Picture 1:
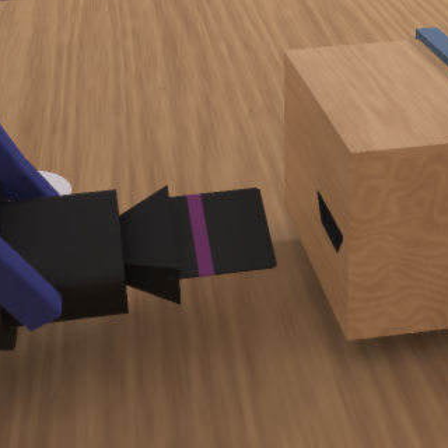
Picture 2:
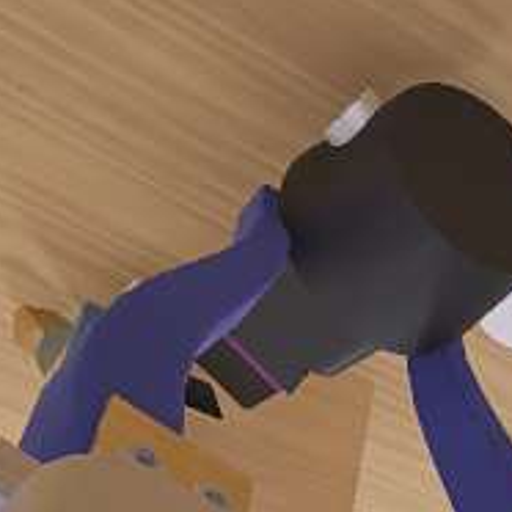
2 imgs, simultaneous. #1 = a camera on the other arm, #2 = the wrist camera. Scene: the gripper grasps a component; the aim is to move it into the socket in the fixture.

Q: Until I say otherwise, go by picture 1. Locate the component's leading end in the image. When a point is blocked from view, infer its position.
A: [267, 233]

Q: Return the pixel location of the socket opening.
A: [329, 224]

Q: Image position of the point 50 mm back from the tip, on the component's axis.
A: [78, 255]

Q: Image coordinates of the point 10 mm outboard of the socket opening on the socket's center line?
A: [292, 228]

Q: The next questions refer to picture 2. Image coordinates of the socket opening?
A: [178, 386]

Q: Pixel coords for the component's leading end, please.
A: [216, 363]

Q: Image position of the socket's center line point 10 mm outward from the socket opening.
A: [195, 375]

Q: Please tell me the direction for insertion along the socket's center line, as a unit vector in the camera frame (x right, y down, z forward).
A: [-0.51, 0.52, 0.68]

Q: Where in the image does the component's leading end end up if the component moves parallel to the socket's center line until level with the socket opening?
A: [188, 382]

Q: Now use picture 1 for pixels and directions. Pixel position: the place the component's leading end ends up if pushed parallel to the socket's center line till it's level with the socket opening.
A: [327, 226]

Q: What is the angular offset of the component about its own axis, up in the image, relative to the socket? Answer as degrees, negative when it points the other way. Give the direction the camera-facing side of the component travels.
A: -23.8

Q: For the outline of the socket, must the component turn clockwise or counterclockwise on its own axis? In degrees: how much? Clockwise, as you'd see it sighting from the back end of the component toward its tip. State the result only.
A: Counterclockwise, 23.8 deg

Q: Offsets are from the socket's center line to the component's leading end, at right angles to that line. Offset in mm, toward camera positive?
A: -3 mm

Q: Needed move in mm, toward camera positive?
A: 3 mm
